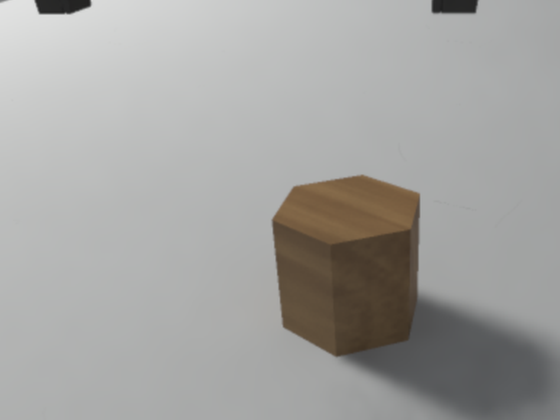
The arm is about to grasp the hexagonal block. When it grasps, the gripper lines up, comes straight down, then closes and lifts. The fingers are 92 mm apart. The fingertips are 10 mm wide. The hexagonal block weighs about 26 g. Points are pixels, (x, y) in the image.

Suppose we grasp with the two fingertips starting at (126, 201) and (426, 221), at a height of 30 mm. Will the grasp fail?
No.
